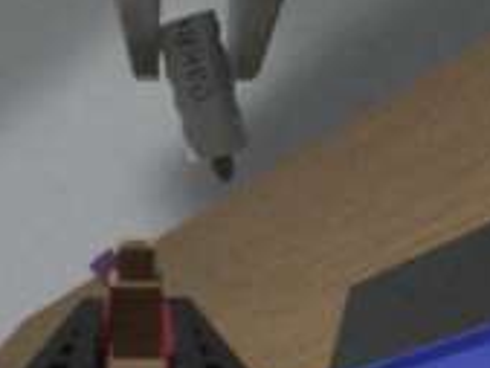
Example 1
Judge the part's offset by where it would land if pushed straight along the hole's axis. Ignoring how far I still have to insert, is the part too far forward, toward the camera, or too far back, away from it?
It's too far back.
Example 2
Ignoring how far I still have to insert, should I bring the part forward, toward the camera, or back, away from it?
I should bring it forward.
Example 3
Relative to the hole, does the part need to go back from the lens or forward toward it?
Forward toward the lens, 3 mm.
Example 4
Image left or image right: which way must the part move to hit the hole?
Image left
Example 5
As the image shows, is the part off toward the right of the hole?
Yes
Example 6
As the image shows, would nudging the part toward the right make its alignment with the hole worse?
Yes
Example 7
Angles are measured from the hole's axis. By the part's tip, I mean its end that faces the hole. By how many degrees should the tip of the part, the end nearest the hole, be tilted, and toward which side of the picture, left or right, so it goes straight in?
17° to the left
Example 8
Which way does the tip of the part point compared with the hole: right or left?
Right
